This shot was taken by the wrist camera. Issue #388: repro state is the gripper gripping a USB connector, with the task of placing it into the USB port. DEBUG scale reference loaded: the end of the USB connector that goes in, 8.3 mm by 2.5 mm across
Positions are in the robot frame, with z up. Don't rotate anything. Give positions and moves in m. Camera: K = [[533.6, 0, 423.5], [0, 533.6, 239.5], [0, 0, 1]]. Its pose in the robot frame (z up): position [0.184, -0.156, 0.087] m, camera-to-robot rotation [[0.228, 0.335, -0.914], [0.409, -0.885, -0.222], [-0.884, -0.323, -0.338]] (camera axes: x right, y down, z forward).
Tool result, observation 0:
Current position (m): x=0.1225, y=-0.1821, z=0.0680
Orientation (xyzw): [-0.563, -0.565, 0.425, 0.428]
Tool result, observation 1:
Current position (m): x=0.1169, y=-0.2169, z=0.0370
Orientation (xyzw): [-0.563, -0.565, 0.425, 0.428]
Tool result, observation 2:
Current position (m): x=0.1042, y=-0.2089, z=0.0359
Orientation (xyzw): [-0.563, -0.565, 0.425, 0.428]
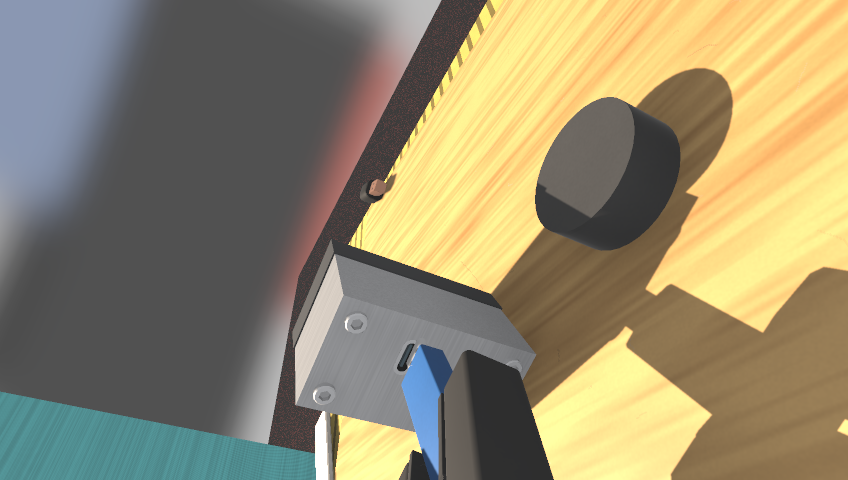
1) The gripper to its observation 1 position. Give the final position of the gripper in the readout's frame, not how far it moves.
x=0.1169, y=-0.2169, z=0.0370
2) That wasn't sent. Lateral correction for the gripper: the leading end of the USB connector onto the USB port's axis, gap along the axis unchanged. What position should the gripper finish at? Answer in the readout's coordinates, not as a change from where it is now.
x=0.1042, y=-0.2136, z=0.0352
